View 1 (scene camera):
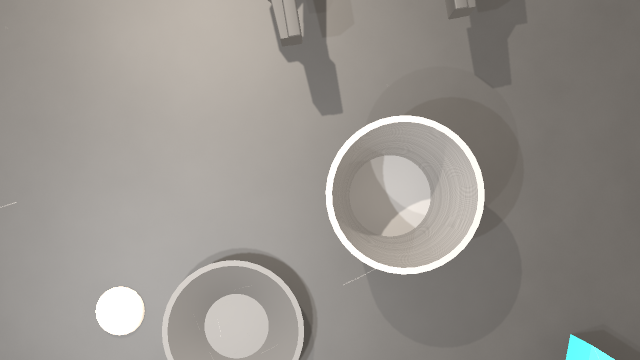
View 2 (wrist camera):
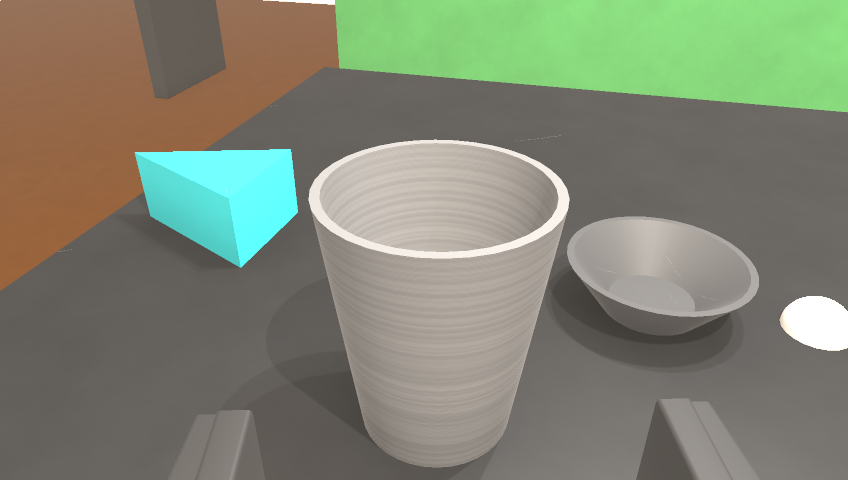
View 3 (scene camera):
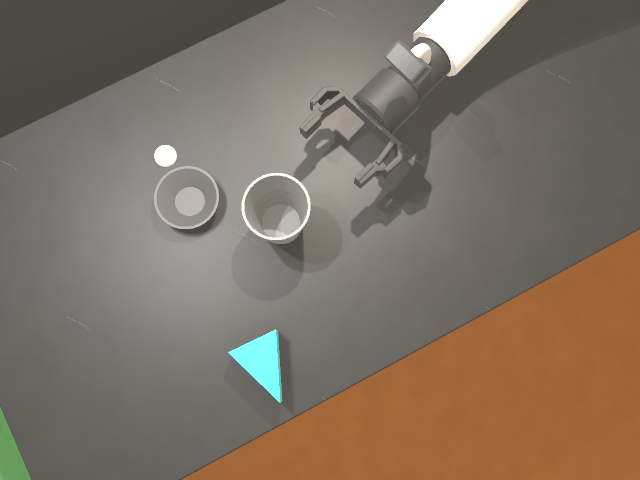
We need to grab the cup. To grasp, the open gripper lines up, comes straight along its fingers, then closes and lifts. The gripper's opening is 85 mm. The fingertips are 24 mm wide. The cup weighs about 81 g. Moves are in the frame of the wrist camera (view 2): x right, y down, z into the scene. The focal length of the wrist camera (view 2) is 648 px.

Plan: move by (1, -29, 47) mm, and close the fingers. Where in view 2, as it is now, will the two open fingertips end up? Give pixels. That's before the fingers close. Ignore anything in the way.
(304, 300) and (593, 294)

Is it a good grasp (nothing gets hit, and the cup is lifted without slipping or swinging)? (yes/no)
no

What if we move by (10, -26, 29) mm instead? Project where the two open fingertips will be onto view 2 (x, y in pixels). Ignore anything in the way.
(328, 318) and (647, 311)
